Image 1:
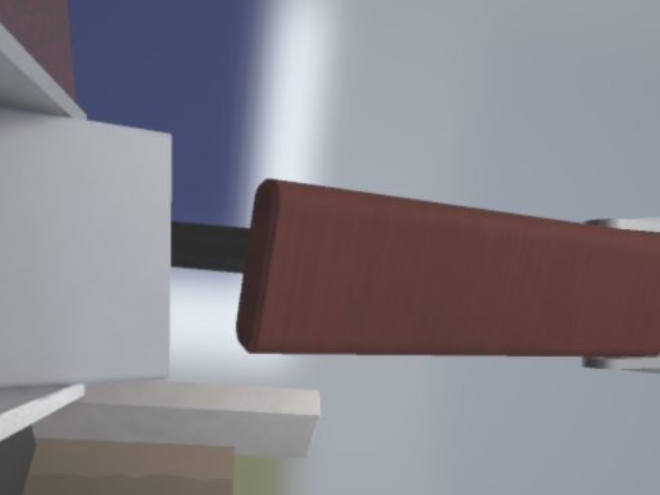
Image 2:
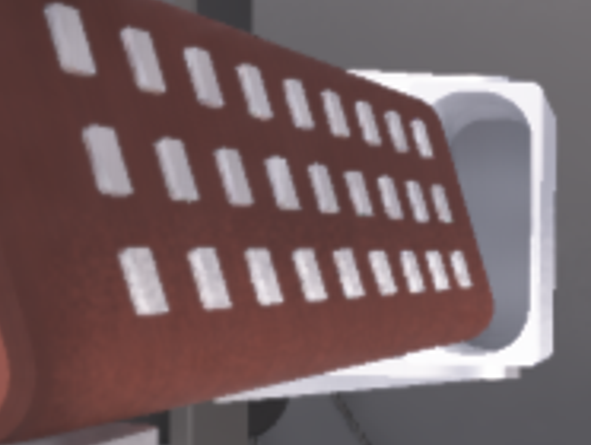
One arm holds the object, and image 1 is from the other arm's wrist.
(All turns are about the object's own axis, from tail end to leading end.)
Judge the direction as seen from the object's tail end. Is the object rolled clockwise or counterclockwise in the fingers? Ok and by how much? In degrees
17.1° counterclockwise
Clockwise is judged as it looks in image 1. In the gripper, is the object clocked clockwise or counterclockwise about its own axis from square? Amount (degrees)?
17.1° clockwise
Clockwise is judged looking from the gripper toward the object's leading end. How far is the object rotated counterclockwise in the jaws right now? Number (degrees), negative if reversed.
17.1
